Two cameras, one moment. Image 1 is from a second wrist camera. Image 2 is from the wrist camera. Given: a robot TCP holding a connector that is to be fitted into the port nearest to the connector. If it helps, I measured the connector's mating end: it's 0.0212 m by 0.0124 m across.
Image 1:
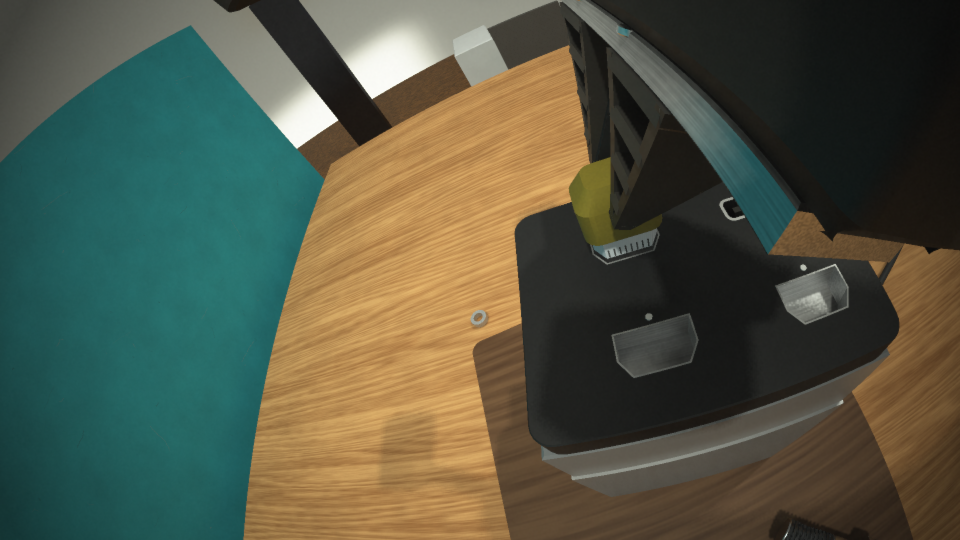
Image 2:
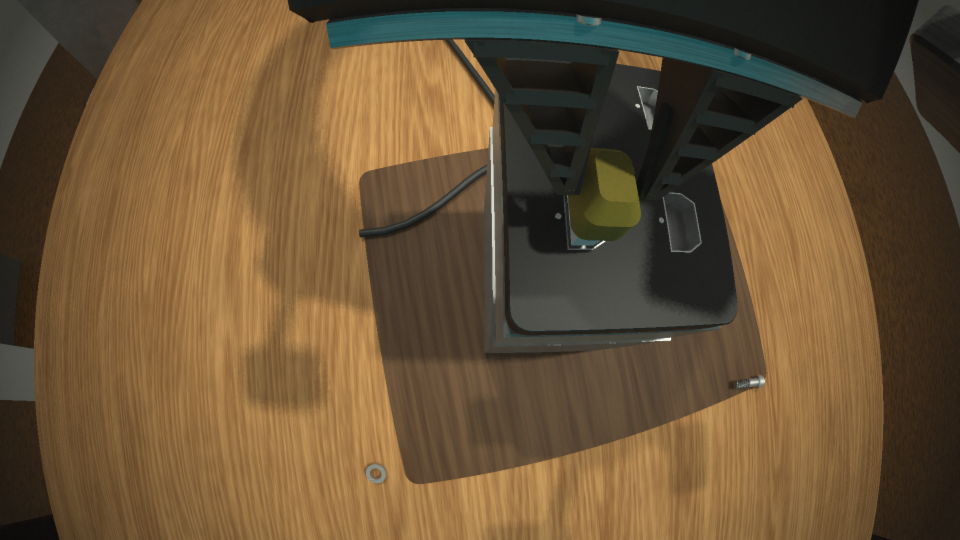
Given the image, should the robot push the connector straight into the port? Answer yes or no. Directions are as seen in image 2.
Yes. It's lined up and straight, so push it straight in.
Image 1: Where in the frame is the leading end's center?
(624, 237)
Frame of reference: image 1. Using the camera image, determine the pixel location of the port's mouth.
(625, 241)
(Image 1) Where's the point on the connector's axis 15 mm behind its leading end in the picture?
(616, 205)
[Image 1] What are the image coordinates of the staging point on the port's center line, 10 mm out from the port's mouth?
(620, 220)
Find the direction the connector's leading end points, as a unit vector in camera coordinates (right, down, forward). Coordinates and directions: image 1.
[0.44, 0.56, 0.70]
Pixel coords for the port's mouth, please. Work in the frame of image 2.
(585, 217)
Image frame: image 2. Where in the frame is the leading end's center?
(586, 215)
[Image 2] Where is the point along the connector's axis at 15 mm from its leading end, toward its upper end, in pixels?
(601, 196)
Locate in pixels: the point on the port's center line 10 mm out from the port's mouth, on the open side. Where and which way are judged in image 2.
(594, 205)
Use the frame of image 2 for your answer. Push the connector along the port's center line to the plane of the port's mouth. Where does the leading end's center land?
(585, 216)
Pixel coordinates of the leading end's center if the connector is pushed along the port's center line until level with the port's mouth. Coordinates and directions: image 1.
(625, 241)
